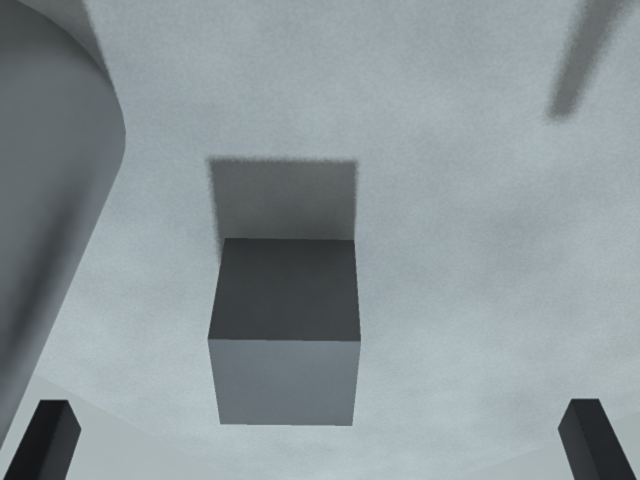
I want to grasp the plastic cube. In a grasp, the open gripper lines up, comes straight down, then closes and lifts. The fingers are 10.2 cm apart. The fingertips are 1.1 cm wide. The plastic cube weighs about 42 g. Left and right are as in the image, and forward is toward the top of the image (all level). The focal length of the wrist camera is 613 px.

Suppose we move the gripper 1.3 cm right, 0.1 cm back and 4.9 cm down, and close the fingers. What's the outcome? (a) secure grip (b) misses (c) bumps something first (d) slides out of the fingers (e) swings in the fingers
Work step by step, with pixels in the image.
Open fingertips: (176, 259) and (555, 258)
Their height above the table: 0.8 cm
Way in: clear.
The fingers overlap it by 2.8 cm from their tips.
They meet a corner or a slope.
That's too steep for friction to hold.
Answer: d

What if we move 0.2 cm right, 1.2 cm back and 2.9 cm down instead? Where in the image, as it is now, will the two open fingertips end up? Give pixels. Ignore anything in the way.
(127, 343) and (525, 342)
